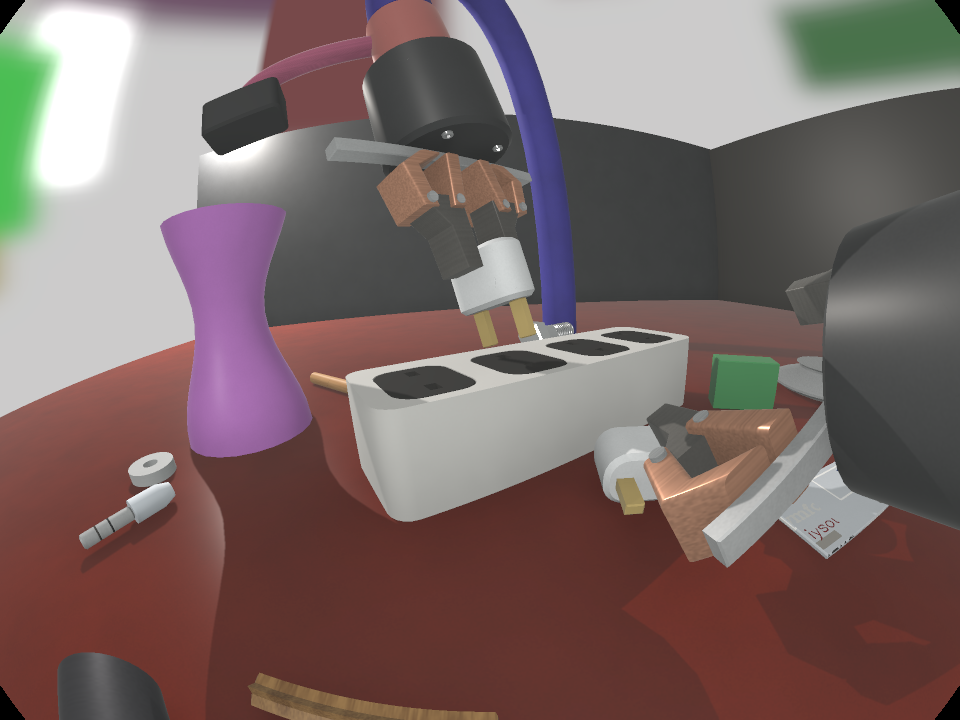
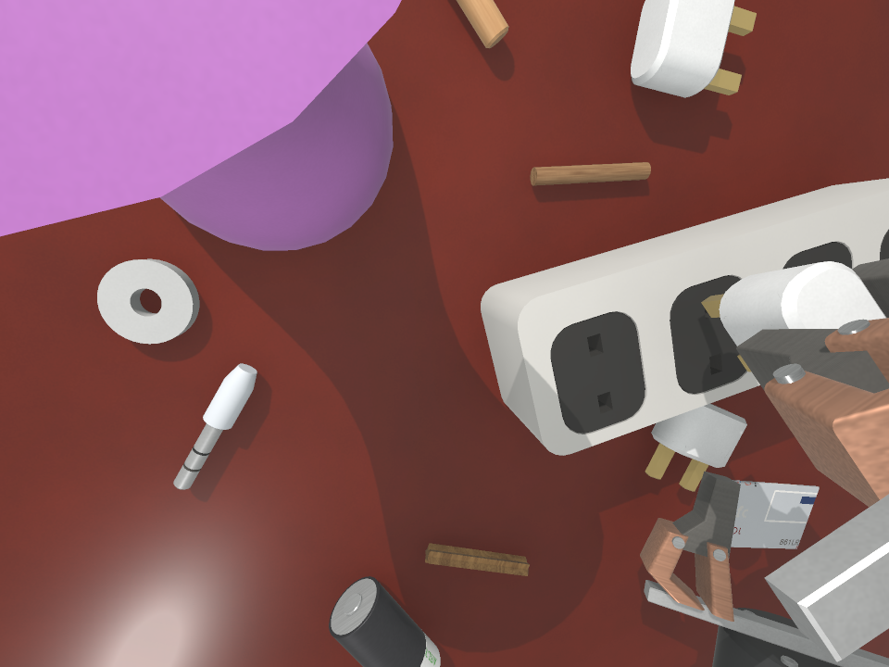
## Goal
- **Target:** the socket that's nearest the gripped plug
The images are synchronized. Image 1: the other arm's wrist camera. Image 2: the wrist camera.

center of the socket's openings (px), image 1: (517, 360)
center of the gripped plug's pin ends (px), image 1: (508, 341)
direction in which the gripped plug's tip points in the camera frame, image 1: [0.29, 0.95, 0.07]
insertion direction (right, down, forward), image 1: [0.05, 0.97, 0.23]
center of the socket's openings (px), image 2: (713, 336)
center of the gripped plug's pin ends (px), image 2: (728, 333)
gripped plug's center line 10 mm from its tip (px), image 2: (749, 333)
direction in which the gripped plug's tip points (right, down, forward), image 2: [0.00, 0.00, 1.00]
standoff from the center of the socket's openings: 8 mm
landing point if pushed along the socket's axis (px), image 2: (707, 328)
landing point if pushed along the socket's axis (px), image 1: (509, 360)
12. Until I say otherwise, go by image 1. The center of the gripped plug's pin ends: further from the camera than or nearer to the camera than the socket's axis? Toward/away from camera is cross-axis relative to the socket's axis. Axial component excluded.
further
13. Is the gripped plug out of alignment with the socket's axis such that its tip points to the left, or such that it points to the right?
right
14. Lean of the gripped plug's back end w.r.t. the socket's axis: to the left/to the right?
left
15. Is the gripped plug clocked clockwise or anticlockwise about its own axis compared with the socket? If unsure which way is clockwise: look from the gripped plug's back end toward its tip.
anticlockwise
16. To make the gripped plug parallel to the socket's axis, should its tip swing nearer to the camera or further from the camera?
further
